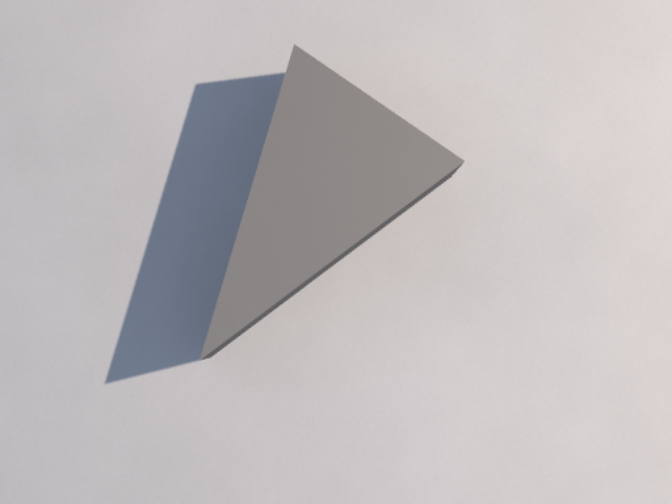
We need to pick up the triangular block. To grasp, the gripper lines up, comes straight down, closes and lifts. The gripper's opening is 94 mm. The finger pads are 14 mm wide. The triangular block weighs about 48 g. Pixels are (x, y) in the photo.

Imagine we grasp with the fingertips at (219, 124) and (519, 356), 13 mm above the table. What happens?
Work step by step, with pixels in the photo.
Way in: clear.
The fingers overlap it by 17 mm from their tips.
Width at the pads: 35 mm
Once gripped, the pads press on it about 20° from head-on.
Weight: about 48 g
Center of mass: (319, 194), 1 mm horizontally from the middle of where it's gripped
The pads can hold that.
Answer: It's held firmly, and lifts cleanly.
